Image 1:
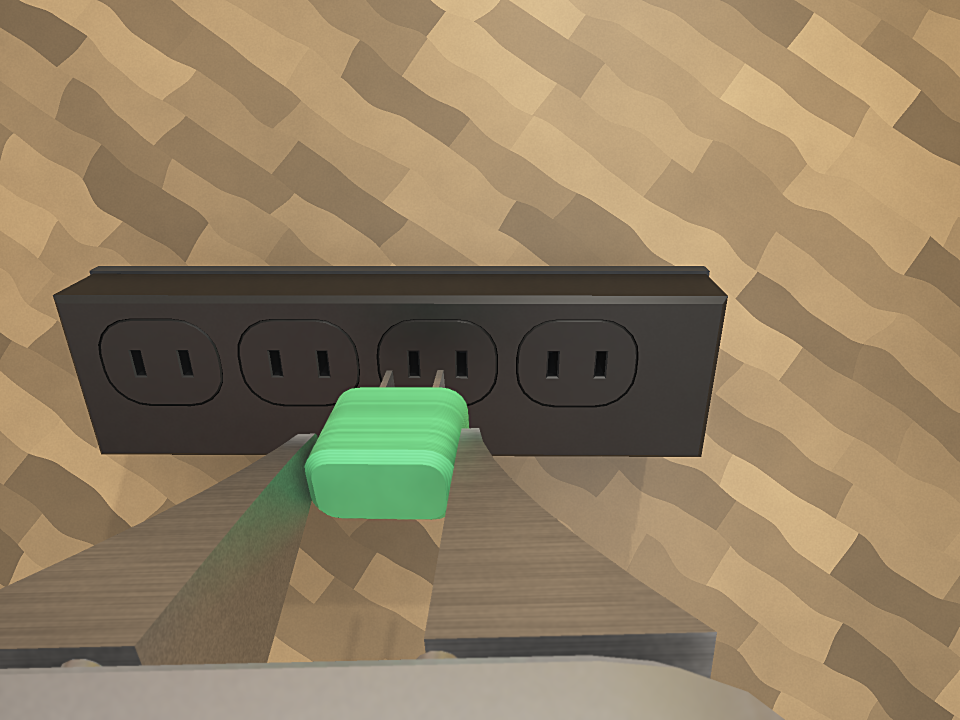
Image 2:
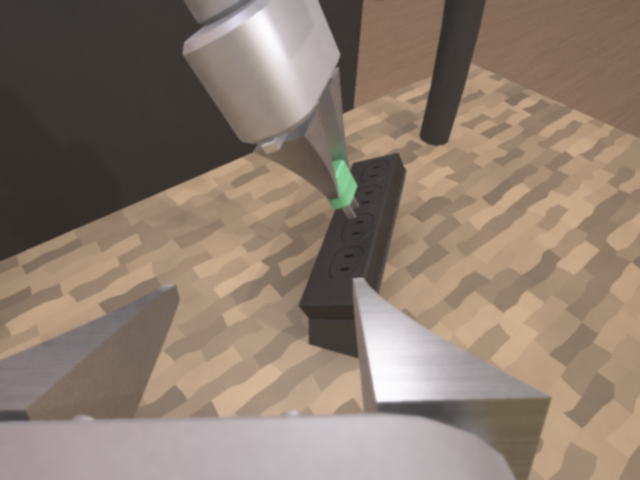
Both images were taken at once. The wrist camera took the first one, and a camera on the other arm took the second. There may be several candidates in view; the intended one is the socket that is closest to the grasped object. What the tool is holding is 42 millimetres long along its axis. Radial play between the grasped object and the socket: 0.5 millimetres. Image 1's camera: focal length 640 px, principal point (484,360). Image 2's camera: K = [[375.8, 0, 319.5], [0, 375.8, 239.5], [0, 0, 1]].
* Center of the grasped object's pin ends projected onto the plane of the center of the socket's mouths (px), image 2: (359,223)
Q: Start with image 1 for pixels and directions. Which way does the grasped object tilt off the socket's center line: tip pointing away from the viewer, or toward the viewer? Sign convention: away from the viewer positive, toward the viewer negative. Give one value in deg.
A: -4
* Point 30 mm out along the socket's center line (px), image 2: (342,199)
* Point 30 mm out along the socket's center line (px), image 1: (426,422)
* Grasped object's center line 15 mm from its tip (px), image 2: (346,198)
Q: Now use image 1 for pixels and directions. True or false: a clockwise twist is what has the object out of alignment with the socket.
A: False
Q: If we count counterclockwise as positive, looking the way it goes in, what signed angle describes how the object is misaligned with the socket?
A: 3°
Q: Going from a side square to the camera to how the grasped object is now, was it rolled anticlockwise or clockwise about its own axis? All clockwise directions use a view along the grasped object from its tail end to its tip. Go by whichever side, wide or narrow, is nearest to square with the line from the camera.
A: Anticlockwise
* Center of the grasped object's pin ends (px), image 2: (354,213)
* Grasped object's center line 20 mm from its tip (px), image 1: (401,426)
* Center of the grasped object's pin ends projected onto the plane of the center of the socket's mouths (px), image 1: (421,360)
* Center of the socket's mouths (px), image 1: (437,364)
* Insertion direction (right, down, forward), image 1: [0.01, -0.42, 0.91]
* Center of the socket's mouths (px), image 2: (357,227)
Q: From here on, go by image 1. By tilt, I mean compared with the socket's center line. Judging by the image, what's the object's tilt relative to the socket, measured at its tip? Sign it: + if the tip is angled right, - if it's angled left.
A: 3°
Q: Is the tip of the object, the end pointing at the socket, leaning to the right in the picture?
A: Yes
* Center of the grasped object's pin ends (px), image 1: (416,380)
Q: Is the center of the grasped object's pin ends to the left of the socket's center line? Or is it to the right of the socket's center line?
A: Left
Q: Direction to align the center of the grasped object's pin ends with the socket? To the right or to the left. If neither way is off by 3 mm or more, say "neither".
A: Right
